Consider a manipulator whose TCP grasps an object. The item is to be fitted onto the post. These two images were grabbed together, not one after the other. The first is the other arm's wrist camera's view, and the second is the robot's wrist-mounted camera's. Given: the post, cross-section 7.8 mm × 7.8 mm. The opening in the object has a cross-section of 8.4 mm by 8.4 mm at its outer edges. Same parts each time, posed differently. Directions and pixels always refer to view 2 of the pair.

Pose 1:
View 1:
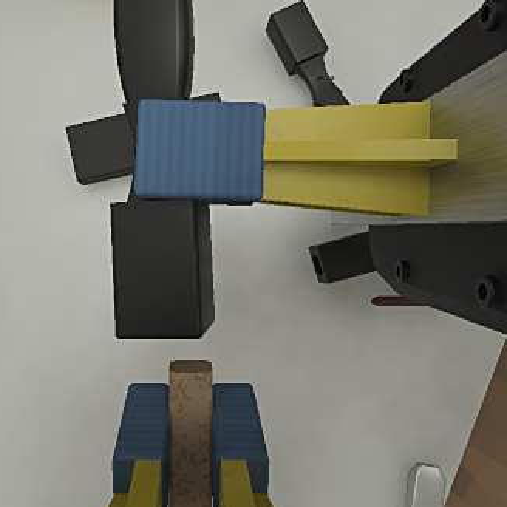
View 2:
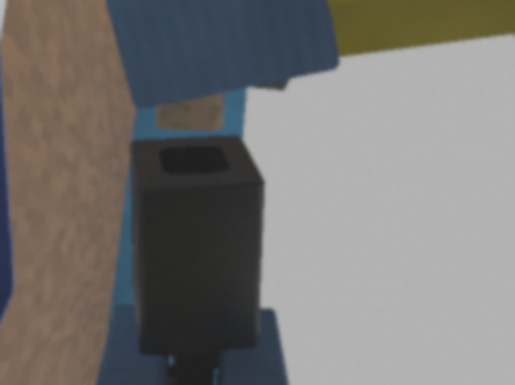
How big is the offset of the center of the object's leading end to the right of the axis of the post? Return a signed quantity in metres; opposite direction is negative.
0.0005
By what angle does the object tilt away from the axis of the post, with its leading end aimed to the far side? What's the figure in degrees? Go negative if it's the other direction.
-3
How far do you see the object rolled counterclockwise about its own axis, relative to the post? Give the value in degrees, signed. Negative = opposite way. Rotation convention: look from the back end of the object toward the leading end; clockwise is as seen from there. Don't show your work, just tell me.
-12
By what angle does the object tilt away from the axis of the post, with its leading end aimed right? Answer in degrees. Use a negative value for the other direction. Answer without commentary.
0
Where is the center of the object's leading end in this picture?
(193, 159)
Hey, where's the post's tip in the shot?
(190, 119)
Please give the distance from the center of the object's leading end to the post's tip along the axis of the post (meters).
0.0068 m

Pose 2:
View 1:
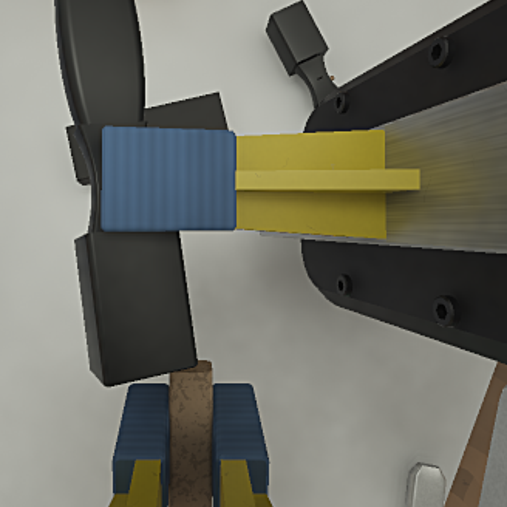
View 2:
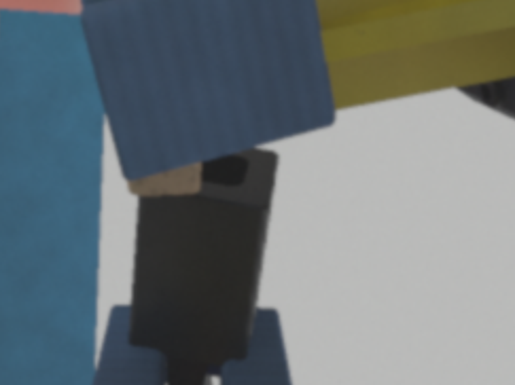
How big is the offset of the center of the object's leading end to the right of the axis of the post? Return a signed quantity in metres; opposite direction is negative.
0.0060
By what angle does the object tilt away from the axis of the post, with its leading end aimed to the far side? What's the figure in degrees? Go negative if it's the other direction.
-8
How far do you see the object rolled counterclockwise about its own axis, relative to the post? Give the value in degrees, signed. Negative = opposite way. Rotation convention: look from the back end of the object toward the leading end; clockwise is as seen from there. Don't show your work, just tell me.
20
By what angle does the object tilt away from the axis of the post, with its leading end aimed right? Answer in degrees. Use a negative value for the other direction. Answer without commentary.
4
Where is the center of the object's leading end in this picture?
(213, 166)
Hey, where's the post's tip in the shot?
(162, 181)
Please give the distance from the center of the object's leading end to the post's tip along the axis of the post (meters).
0.0017 m

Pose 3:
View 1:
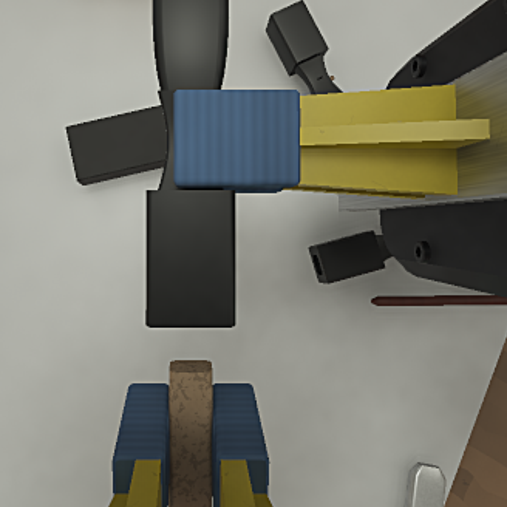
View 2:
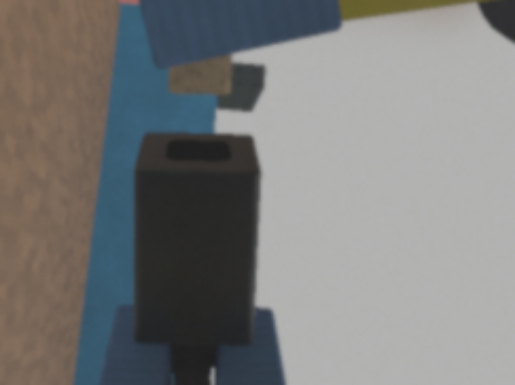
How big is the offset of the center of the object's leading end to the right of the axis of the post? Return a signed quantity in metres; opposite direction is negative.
0.0000
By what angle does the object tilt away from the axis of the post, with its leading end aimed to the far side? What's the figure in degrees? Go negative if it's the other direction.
0
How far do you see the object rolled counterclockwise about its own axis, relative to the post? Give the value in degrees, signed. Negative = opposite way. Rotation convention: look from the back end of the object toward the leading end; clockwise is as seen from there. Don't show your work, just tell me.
0
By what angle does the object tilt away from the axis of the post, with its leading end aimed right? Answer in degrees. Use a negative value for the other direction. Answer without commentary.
0
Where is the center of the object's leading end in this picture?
(198, 150)
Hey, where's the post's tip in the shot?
(199, 86)
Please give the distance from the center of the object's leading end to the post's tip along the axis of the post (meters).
0.0086 m

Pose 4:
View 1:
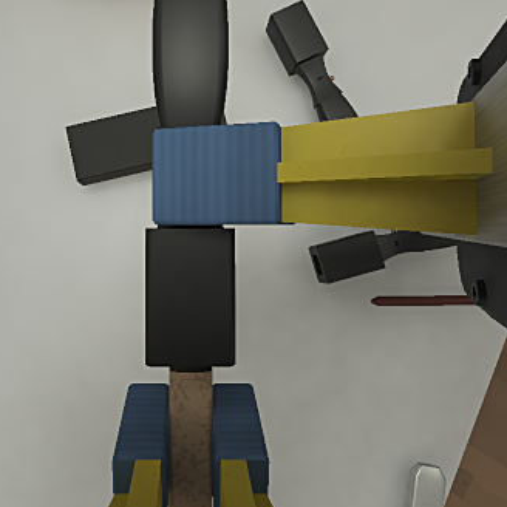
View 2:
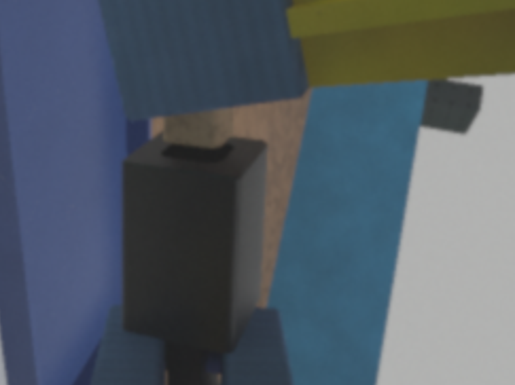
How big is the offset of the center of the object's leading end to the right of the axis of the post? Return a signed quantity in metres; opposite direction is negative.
0.0000
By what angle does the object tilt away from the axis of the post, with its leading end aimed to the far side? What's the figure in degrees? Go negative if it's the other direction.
0
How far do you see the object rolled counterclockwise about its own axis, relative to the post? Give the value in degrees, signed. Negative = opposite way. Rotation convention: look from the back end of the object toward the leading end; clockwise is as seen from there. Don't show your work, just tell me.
0
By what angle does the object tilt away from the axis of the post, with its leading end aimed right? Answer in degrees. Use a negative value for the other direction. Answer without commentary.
0
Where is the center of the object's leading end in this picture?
(198, 150)
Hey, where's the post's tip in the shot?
(198, 136)
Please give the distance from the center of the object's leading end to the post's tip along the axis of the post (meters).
0.0019 m

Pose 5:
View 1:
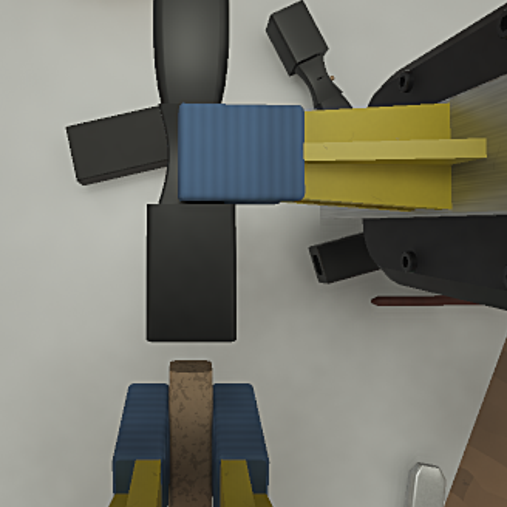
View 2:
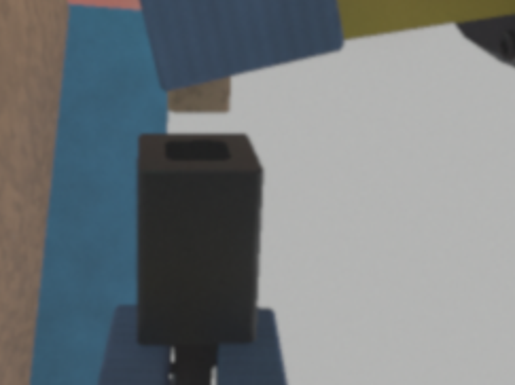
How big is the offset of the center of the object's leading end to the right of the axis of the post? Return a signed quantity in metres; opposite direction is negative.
0.0001
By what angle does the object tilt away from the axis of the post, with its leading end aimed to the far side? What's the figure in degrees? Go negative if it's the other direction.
0
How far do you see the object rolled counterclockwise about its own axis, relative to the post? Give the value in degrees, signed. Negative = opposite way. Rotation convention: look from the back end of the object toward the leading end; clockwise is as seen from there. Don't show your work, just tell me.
0
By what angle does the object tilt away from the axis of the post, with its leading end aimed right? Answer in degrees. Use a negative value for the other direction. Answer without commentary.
0
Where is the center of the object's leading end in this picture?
(197, 150)
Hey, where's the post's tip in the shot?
(197, 104)
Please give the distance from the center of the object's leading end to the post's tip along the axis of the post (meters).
0.0061 m
